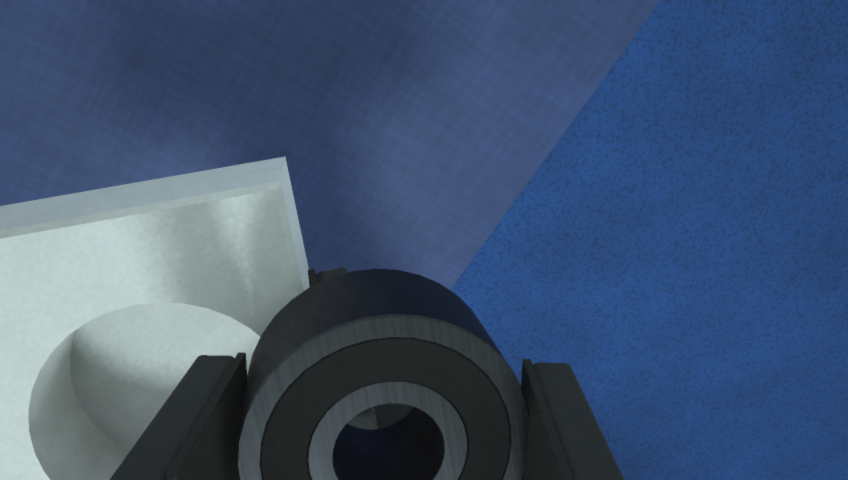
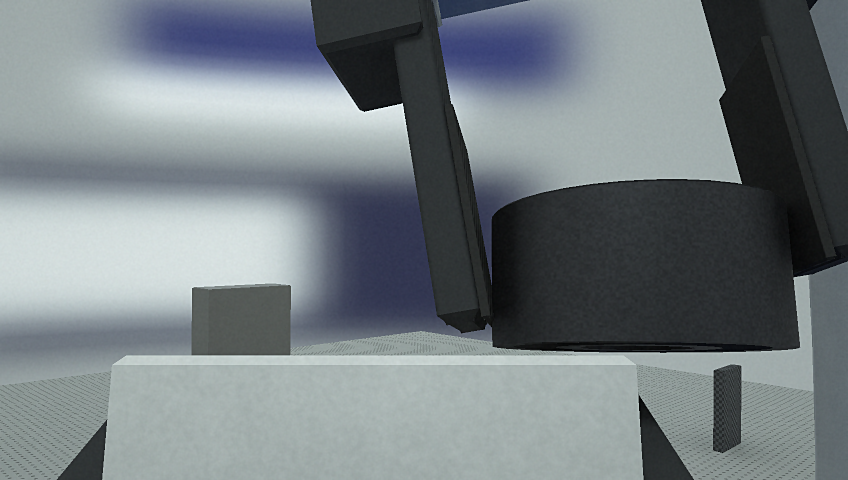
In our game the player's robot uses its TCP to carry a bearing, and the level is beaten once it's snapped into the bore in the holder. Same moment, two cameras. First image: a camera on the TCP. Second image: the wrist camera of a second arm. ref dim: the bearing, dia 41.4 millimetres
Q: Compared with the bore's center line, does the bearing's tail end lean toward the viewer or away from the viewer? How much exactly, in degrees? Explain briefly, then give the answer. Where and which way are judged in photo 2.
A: Leading end at (636, 348)
10 mm back along its center line: (632, 279)
If it were straight, that would be at (631, 279)
The difference has a component of 0.2 px away from the viewer
At about 1.38 px/mm, that's 0.2 / 1.38 = 0.1 mm
Its tail end leans asin(0.1 / 10) = 1° that way, so its leading end points toward the viewer
Answer: away, 1°
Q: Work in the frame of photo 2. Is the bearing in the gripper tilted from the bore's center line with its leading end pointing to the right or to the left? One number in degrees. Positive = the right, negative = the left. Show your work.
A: Leading end at (636, 348)
10 mm back along its center line: (632, 279)
If it were straight, that would be at (631, 279)
The difference has a component of 1.0 px to the right
At about 7.03 px/mm, that's 1.0 / 7.03 = 0.1 mm
Its tail end leans asin(0.1 / 10) = 1° that way, so its leading end points to the left
Answer: -1
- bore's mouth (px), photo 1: (168, 423)
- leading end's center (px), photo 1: (374, 387)
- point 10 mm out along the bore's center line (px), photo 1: (155, 459)
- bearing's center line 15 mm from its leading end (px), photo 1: (385, 436)
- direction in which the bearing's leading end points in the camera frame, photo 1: [-0.16, -0.26, 0.95]
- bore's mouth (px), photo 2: (402, 358)
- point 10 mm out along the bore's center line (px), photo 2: (402, 289)
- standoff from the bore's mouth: 1.5 mm
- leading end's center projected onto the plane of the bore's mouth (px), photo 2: (636, 358)
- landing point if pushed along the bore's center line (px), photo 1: (373, 382)
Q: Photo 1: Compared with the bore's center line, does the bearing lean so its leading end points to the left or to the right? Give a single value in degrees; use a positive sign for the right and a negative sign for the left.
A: -1
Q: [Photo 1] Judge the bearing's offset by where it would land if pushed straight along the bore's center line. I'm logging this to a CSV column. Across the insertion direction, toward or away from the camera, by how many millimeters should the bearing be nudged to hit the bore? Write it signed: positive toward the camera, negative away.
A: -9.3
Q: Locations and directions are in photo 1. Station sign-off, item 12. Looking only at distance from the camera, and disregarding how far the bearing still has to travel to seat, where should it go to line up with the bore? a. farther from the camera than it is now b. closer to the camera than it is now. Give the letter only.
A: a
